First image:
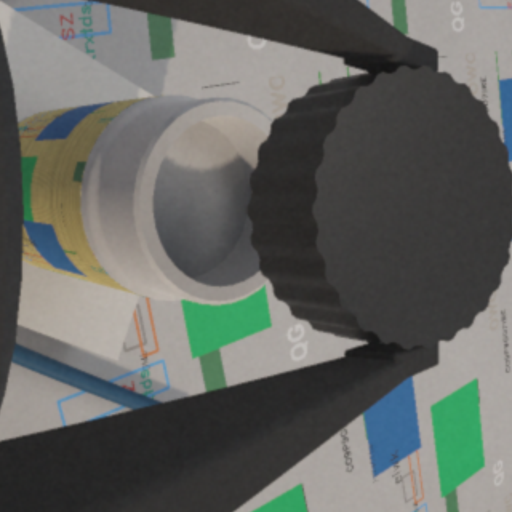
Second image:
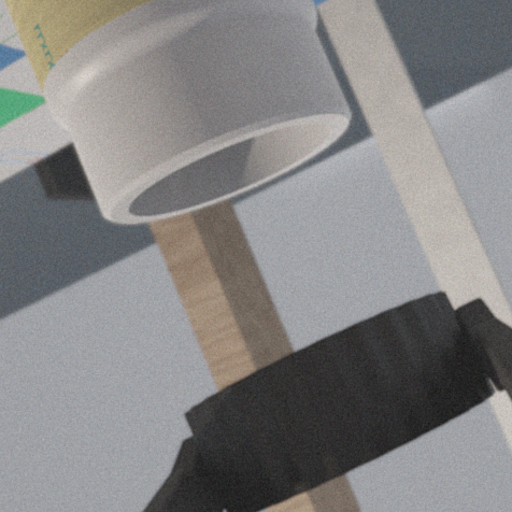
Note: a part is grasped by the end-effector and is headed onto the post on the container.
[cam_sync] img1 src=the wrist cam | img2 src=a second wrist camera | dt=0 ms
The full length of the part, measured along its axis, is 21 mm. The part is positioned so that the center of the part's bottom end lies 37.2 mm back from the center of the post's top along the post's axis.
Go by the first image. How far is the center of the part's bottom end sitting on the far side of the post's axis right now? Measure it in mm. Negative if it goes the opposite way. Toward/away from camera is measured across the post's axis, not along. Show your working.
The first image: leading end at (357, 207), post at (225, 201)
The second image: leading end at (316, 354), post at (231, 172)
Let g be the gap along the axis, d the offset away from the first image's camera, and s the offset downward in the first image
s ≈ -0.7 mm
In the first image it looks 27.4 mm out along the axis: 0.58 g + 0.81 d = 27.4
In the second image it looks 37.8 mm out along the axis: 0.98 g + 0.2 d + 0.02 s = 37.8
Solving: g = 37.1 mm, d = 7.3 mm
Answer: 7.3

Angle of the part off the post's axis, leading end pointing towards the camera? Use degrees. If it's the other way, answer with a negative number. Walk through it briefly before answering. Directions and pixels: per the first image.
If it were straight, the part would be seen about 45° from end-on
It's seen about 40° from end-on
Its rear end leans 45 - 40 = 5° closer to the camera, so its leading end points farther from the camera
Answer: -5

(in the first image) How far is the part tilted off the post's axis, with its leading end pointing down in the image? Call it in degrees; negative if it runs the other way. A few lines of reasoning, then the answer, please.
Leading end at (357, 207)
20 mm back along its center line: (424, 207)
If it were straight, that would be at (430, 212)
The difference has a component of 4.7 px up in the image
At about 5.22 px/mm, that's 4.7 / 5.22 = 0.9 mm
Its rear end leans asin(0.9 / 20) = 3° that way, so its leading end points down in the image
Answer: 3

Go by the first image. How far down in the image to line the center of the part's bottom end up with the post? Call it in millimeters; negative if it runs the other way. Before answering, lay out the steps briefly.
Leading end at (357, 207), post at (225, 201)
Gap along the axis ≈ 37.2 mm
Pushed straight on, it lands at (249, 200)
Its miss has a component of 2.9 px up in the image
Scale that way ≈ 4.2 px/mm
Offset = 2.9 / 4.2 = 0.7 mm
Answer: 0.7
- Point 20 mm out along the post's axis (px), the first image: (278, 205)
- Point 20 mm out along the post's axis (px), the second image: (273, 271)
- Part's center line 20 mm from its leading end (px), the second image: (361, 451)
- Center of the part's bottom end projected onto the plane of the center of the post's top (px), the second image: (240, 176)

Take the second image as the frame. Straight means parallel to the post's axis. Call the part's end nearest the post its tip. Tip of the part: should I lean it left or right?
Right.

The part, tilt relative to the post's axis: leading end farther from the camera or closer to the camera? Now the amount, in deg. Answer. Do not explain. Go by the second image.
Farther, 5°

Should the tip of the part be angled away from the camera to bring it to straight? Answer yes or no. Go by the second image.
no
